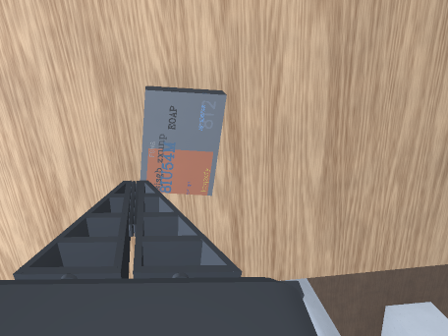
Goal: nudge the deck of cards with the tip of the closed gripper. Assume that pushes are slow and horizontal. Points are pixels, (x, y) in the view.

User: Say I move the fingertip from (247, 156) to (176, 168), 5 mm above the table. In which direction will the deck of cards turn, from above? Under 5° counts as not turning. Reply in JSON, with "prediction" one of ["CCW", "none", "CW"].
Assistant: {"prediction": "CW"}

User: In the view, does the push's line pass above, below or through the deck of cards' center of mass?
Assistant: Below it

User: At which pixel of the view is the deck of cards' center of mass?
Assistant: (179, 142)

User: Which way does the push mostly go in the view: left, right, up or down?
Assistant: left
